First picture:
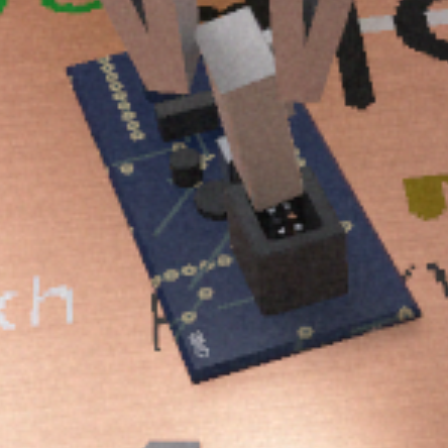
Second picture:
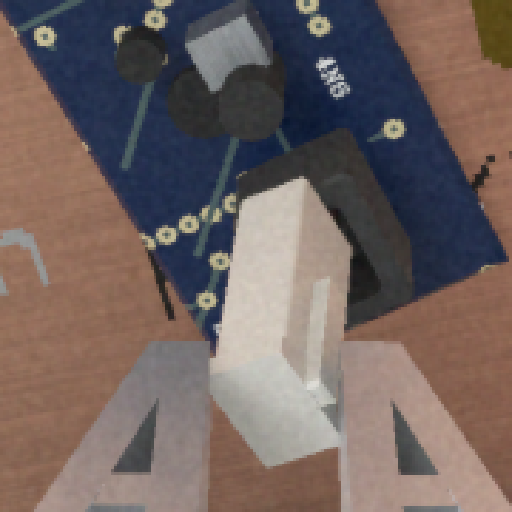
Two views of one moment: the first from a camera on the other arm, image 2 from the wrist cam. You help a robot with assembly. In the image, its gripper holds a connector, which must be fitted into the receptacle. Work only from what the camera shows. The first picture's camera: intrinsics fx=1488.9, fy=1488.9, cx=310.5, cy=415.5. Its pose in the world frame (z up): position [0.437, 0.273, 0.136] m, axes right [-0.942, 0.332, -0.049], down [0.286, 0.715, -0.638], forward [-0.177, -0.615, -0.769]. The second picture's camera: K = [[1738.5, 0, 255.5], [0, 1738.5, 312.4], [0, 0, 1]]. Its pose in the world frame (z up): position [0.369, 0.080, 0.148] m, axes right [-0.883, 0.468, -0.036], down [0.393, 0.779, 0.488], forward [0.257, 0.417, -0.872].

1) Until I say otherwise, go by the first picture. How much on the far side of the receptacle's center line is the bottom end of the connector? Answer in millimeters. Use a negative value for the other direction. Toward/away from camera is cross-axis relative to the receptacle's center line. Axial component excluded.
4.8

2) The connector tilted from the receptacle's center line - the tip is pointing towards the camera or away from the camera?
away

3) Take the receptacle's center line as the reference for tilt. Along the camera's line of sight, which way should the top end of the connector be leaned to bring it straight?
Away from the camera

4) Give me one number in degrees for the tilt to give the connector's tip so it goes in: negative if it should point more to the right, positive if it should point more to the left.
+6.0°

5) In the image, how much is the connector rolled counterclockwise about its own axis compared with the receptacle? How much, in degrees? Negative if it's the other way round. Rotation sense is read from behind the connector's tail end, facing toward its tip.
0.5

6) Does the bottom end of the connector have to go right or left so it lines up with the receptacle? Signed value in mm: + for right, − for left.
1.5

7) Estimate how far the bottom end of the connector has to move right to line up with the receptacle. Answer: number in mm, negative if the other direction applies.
1.5

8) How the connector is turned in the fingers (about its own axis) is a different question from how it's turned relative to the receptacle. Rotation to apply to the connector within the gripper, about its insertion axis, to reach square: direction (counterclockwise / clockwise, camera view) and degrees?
clockwise, 29.0°

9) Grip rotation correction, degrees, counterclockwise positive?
-29.0°

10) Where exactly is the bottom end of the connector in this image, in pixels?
(269, 176)

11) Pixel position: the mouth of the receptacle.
(283, 209)

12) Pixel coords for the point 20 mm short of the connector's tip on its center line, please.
(240, 68)

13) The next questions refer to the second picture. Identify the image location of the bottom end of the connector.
(296, 224)

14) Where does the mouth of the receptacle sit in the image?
(324, 263)

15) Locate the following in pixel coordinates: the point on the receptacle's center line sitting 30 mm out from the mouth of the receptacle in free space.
(323, 454)

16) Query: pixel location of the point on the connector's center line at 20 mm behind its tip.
(276, 384)

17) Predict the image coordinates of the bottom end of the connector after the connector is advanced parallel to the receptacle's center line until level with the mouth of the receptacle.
(296, 218)

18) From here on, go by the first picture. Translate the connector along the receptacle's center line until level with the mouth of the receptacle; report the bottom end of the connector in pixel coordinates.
(269, 184)

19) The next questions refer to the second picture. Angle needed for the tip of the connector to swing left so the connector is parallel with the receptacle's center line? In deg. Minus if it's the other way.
3.4

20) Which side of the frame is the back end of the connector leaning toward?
Left
